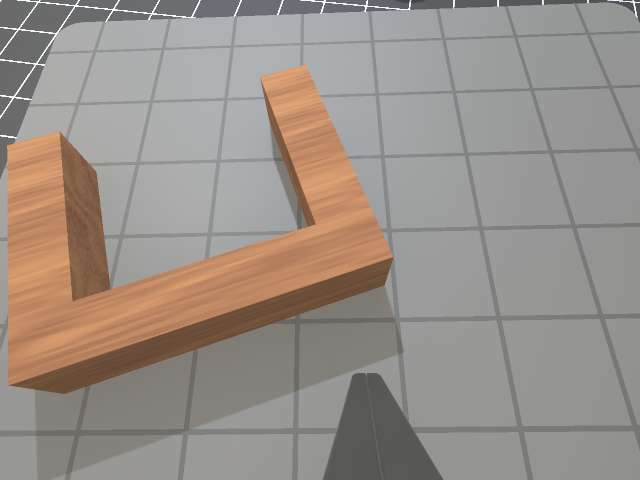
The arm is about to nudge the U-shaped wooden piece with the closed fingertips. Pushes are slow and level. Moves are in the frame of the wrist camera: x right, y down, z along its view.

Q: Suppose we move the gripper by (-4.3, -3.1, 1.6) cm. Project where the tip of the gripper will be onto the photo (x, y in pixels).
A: (242, 279)

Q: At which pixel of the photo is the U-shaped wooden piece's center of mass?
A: (201, 239)

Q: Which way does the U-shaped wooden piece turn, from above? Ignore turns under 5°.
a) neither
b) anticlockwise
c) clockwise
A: a

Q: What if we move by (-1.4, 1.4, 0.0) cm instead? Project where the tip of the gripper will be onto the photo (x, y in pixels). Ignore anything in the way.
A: (324, 423)

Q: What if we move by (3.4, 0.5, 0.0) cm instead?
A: (470, 395)

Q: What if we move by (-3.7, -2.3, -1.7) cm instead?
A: (244, 317)

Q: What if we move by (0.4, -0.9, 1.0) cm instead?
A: (375, 342)
